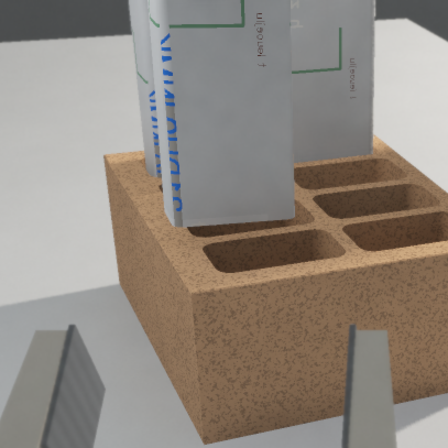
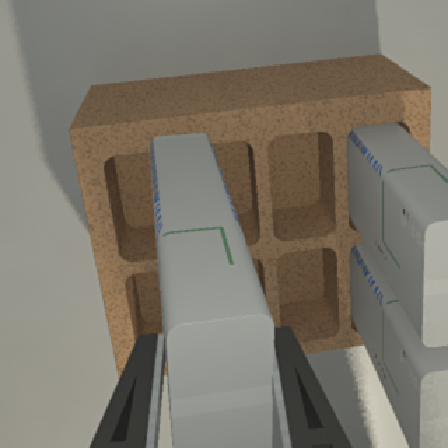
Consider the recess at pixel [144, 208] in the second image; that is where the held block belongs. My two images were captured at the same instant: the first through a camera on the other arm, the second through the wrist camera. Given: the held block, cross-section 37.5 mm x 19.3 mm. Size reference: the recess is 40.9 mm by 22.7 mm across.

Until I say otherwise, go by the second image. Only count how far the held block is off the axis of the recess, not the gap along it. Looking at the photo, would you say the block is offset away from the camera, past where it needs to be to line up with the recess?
No
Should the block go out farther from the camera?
Yes
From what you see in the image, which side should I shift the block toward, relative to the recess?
The left
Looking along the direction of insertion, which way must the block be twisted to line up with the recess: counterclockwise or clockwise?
counterclockwise
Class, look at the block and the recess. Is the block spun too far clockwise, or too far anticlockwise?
clockwise
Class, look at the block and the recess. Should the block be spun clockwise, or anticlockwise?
anticlockwise
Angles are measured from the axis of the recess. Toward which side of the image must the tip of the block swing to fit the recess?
Right
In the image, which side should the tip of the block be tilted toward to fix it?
Right
